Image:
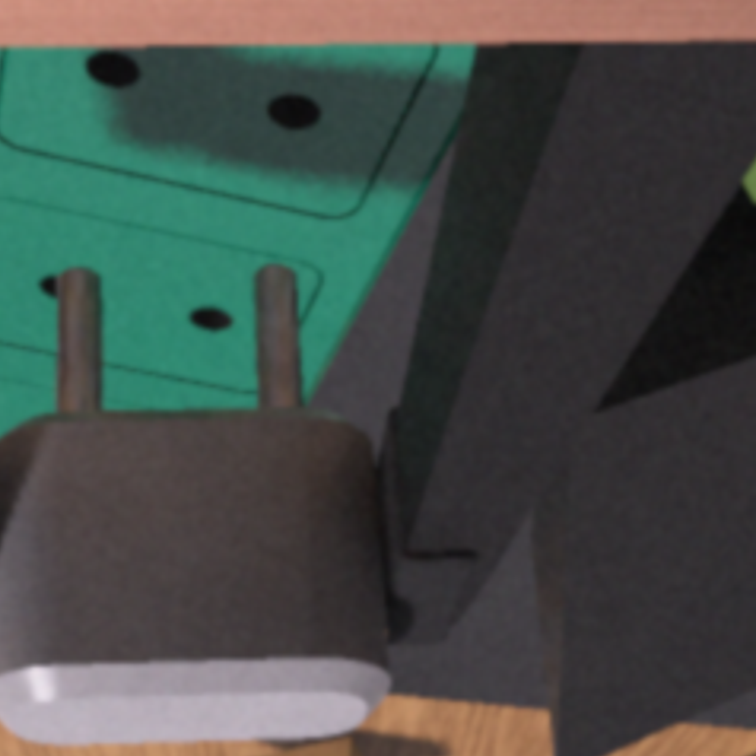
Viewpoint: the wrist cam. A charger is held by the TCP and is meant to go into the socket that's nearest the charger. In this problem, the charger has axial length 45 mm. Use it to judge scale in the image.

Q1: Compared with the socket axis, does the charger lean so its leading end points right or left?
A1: left
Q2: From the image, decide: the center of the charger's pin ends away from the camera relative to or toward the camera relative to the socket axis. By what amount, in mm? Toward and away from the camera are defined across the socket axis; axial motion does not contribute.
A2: 1.5 mm away
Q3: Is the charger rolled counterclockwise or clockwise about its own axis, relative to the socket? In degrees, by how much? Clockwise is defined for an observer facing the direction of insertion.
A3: 11 deg counterclockwise
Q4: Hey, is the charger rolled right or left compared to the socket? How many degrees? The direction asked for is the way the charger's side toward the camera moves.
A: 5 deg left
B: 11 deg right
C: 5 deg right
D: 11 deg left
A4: D
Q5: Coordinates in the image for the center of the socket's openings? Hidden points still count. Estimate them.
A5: [204, 91]
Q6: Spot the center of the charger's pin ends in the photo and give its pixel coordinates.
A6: [177, 274]
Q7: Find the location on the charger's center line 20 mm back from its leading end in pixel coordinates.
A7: [181, 458]
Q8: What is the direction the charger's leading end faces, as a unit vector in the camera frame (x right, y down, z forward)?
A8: [-0.04, -0.93, 0.38]
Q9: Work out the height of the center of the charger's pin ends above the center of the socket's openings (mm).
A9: 21.4
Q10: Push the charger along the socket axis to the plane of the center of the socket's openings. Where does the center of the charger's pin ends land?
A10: [201, 100]
